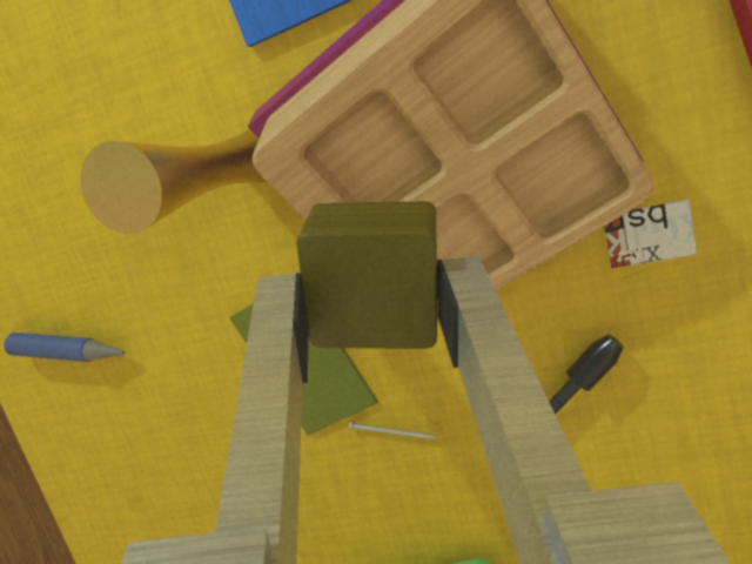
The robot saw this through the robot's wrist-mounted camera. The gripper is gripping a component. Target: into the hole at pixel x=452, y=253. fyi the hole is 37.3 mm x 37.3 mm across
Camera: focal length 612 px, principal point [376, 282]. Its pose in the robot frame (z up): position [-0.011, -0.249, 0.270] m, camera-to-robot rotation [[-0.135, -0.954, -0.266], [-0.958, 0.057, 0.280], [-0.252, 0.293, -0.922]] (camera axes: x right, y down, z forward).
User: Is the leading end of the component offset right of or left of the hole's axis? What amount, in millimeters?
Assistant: left, 26 mm
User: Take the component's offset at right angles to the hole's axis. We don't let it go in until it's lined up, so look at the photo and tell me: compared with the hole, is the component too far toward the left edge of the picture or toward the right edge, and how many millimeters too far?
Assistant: Toward the left edge, 26 mm
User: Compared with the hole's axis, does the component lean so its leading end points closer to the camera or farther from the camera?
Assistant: farther
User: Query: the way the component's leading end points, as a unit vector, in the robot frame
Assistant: [0.23, 0.13, -0.97]
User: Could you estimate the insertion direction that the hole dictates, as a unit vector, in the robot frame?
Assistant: [0.34, 0.18, -0.92]
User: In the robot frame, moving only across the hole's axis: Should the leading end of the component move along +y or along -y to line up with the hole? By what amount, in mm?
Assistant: -y, 22 mm
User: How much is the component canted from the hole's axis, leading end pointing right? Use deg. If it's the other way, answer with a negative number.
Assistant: 4
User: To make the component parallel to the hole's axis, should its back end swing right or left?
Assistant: right
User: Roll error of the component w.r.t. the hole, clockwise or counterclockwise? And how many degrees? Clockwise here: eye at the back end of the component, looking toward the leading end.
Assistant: clockwise, 35°
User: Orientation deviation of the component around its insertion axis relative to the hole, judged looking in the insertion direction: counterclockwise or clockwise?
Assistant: clockwise
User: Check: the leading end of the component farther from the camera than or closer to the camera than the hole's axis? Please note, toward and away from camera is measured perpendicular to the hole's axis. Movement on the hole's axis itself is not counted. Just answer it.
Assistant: closer
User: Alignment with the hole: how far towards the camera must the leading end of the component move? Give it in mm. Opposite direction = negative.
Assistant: -32
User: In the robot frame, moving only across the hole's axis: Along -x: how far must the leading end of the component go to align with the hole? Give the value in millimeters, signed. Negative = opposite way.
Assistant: 31
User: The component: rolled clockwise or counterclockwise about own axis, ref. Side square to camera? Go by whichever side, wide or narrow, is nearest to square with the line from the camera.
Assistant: counterclockwise
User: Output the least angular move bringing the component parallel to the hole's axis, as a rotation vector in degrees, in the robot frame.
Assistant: [3, -7, 0]
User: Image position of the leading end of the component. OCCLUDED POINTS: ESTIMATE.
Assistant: [375, 258]
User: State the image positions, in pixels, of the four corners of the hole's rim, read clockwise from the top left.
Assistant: [385, 246], [464, 193], [518, 259], [440, 306]
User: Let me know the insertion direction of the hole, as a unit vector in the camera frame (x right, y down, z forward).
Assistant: [0.01, -0.58, 0.81]
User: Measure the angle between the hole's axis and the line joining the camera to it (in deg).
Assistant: 33°
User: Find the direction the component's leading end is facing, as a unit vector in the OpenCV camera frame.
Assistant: [0.09, -0.49, 0.87]
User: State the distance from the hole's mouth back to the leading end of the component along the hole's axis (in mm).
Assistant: 48 mm
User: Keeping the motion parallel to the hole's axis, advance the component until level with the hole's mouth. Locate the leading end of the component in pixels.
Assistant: [377, 185]
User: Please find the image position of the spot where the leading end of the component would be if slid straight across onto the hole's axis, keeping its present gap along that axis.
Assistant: [465, 333]
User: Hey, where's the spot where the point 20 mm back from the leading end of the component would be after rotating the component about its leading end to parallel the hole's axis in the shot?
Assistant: [375, 298]
